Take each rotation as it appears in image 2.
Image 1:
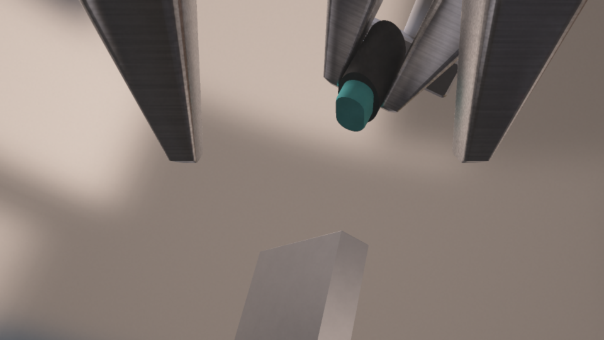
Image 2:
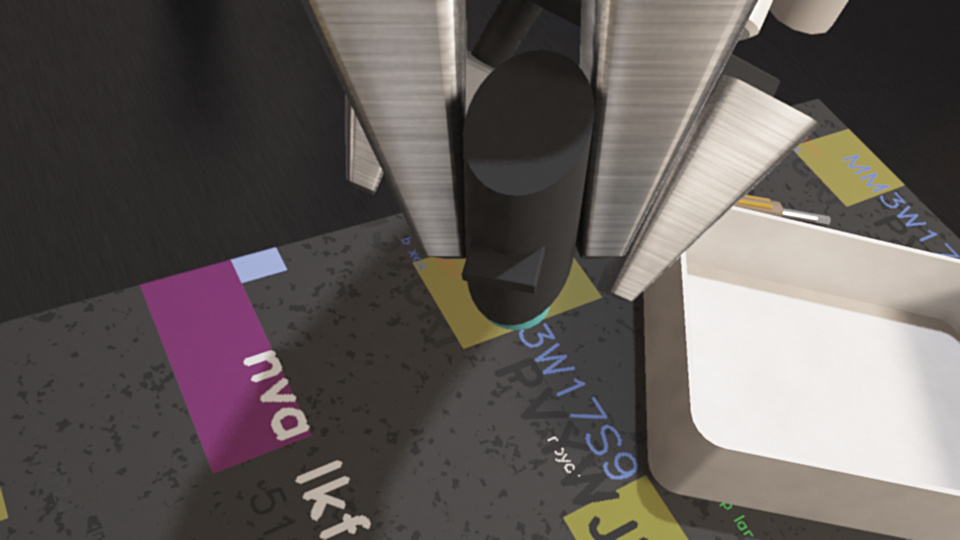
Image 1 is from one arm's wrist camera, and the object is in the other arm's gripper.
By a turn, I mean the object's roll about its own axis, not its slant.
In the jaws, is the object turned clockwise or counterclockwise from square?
Clockwise

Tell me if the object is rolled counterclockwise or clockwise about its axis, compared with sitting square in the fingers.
Clockwise
